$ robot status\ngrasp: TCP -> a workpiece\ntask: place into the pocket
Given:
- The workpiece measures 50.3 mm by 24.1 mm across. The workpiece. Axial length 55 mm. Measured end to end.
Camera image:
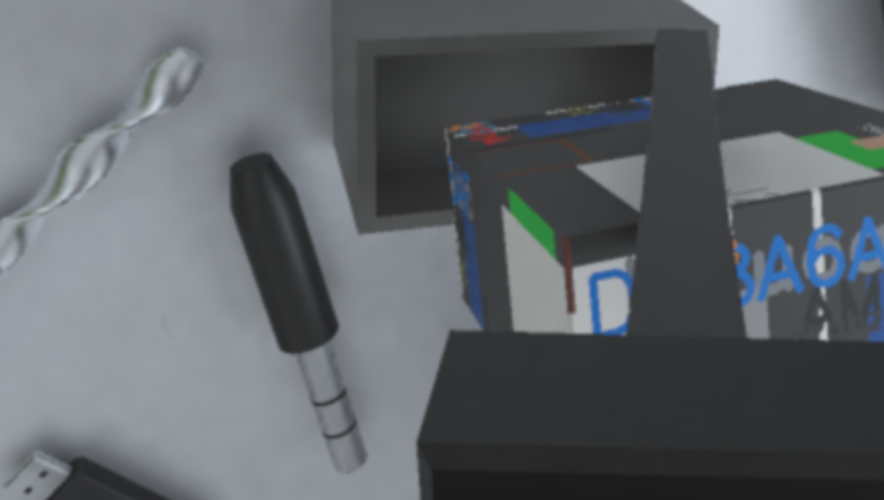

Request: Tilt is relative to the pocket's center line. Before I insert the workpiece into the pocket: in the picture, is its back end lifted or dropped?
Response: Lifted
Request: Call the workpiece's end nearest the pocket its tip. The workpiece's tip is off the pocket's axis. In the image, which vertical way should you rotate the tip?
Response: Up
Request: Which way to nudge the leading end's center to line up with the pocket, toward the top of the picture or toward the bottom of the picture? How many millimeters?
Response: Up, 3.5 mm
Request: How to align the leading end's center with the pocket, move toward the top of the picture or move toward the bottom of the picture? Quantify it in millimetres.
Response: Up, 3.5 mm
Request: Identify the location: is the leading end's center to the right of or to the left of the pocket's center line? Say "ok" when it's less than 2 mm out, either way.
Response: Right
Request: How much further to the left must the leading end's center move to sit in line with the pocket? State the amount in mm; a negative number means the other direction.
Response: 7.1
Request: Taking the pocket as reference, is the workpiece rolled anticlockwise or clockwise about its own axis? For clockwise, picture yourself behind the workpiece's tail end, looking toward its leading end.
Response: Anticlockwise
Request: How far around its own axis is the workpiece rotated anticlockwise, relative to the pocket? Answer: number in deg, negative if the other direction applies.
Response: 4
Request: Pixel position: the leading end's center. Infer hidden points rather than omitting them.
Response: (626, 182)
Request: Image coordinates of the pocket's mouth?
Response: (546, 126)
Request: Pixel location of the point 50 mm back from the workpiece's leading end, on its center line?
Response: (788, 290)
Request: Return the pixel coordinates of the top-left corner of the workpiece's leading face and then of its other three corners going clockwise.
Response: (444, 126), (775, 78), (783, 230), (461, 297)
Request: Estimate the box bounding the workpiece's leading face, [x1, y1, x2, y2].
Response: [444, 78, 783, 297]
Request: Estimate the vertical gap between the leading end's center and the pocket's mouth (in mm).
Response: 16.9 mm
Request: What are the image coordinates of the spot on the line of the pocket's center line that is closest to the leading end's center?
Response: (578, 168)
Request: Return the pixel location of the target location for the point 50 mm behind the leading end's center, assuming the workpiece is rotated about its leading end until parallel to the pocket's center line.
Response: (782, 369)
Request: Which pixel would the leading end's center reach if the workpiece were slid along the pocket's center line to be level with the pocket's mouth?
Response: (590, 139)
